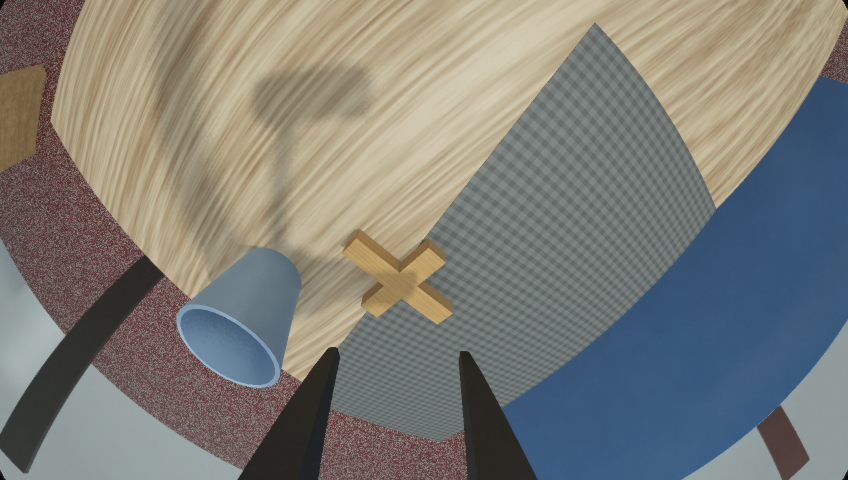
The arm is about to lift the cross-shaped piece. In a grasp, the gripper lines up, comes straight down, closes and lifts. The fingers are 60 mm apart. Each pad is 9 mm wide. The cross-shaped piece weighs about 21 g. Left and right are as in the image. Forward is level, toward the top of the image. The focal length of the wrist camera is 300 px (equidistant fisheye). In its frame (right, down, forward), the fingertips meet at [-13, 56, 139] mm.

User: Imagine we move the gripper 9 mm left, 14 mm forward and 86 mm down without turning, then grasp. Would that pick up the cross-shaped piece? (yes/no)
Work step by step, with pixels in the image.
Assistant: Open fingertips: [350, 242] and [436, 243]
Their height above the table: 6 mm
Way in: a finger hits the cross-shaped piece at [349, 252].
Answer: no
